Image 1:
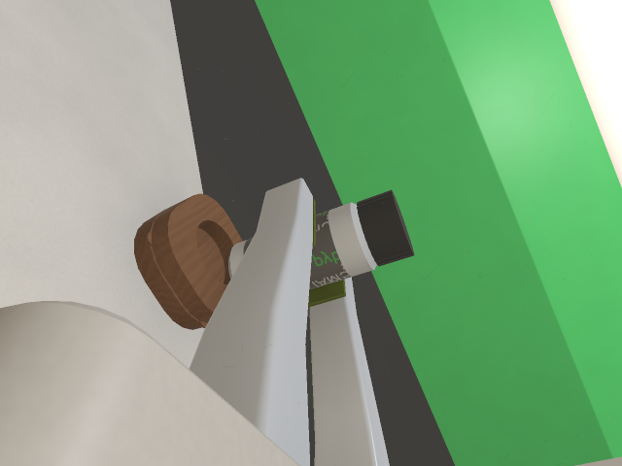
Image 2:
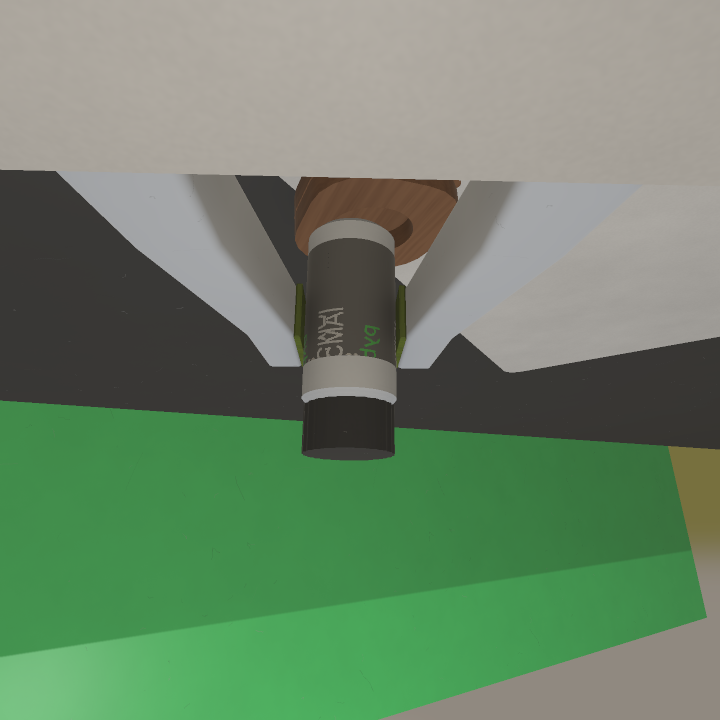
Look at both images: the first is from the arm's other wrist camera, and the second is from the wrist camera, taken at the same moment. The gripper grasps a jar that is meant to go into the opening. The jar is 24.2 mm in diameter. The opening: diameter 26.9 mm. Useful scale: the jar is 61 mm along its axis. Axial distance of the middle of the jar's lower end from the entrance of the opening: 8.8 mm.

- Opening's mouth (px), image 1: [219, 251]
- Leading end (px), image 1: [243, 275]
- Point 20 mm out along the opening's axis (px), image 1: [262, 233]
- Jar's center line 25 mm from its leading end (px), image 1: [304, 255]
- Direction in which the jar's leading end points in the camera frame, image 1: [-0.91, 0.32, 0.26]
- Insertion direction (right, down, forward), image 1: [-0.88, 0.37, 0.29]
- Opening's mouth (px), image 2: [369, 232]
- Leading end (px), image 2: [351, 238]
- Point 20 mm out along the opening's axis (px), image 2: [373, 291]
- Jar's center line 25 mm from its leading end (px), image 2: [350, 319]
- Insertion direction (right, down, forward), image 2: [-0.05, -0.95, 0.30]
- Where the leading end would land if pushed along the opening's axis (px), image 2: [350, 211]
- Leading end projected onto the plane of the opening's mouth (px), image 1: [223, 283]

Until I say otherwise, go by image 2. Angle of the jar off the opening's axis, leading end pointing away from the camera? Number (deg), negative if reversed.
1

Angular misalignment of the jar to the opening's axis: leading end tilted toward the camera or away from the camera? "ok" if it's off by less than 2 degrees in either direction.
ok

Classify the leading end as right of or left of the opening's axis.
Left

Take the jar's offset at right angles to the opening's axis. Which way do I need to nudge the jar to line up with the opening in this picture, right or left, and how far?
Right, 5 mm

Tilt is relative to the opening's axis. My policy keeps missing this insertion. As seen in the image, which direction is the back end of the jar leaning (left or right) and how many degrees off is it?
Left, 3 degrees

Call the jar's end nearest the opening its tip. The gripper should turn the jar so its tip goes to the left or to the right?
So the tip goes to the left.

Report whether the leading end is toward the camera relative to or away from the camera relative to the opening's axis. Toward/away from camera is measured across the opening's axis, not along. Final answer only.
Toward
